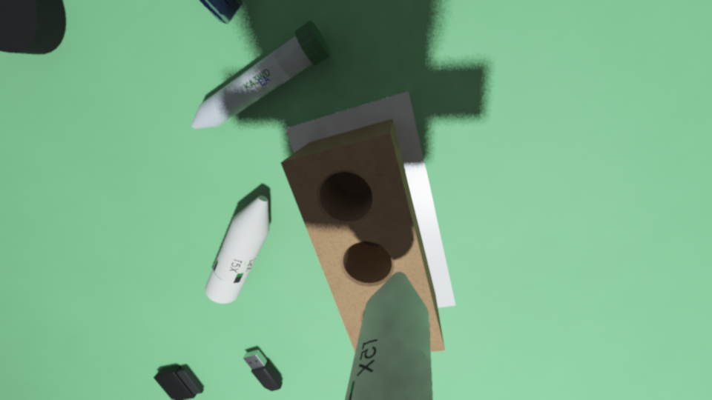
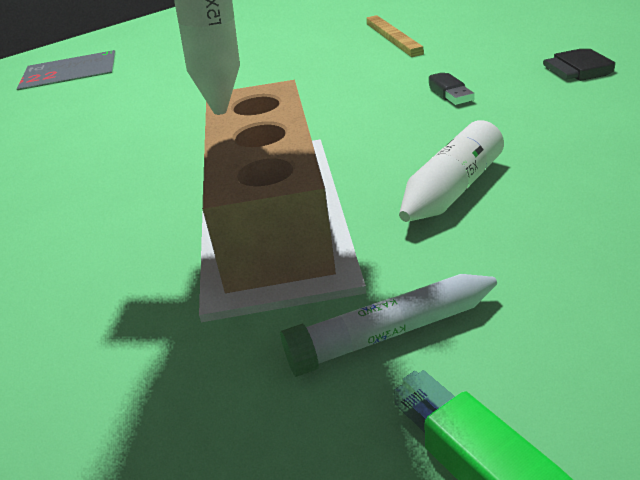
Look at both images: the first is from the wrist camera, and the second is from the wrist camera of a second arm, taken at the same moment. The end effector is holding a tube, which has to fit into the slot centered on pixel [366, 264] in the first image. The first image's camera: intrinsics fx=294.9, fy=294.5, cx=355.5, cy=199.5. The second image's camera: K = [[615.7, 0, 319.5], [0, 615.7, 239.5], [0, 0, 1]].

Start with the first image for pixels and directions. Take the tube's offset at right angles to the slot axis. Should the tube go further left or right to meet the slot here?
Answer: left
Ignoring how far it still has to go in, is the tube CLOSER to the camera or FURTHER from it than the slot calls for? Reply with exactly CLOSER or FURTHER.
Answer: CLOSER
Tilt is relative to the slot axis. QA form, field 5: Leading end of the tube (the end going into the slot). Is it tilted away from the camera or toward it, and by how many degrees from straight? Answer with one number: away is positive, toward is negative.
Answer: -3°
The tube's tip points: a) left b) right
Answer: b
